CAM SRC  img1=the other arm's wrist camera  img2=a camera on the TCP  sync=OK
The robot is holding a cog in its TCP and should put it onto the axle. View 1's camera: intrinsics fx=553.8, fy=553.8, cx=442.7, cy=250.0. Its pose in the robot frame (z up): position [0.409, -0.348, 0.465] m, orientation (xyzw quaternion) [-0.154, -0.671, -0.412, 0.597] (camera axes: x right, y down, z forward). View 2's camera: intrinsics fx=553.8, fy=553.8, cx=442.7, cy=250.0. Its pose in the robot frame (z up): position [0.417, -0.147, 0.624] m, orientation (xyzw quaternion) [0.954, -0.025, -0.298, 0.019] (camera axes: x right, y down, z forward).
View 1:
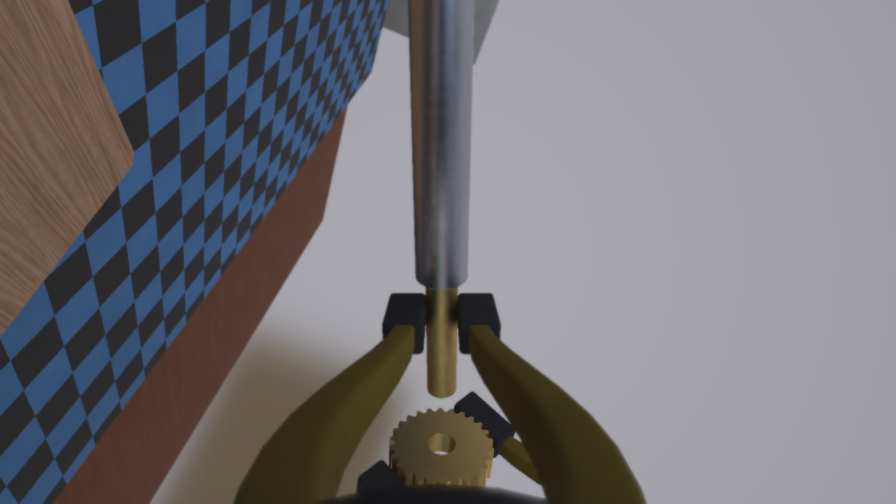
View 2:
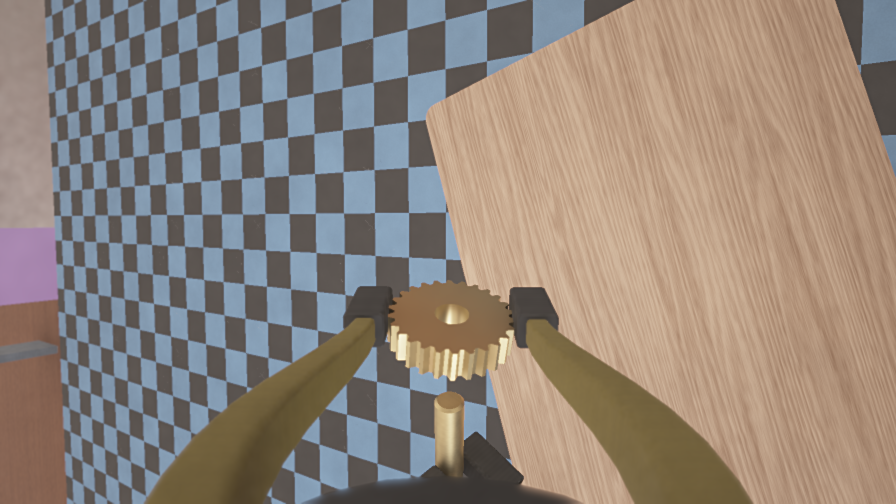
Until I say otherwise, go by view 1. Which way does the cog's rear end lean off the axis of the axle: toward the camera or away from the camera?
toward
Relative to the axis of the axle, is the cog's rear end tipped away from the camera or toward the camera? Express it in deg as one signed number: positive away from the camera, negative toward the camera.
-3
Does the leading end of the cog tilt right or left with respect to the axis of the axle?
right
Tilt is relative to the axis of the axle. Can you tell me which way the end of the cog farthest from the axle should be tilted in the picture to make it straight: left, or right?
Right
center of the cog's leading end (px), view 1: [441, 443]
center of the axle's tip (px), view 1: [441, 390]
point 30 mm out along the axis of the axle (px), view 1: [441, 458]
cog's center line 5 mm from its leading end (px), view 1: [440, 454]
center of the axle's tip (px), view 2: [449, 400]
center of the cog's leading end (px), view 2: [449, 337]
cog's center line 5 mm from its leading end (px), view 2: [451, 323]
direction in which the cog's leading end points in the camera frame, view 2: [-0.07, 0.88, 0.47]
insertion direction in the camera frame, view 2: [0.00, 0.88, 0.48]
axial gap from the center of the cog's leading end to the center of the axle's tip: 23.0 mm
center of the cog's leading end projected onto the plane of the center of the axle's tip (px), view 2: [449, 400]
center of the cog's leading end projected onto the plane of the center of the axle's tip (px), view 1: [441, 390]
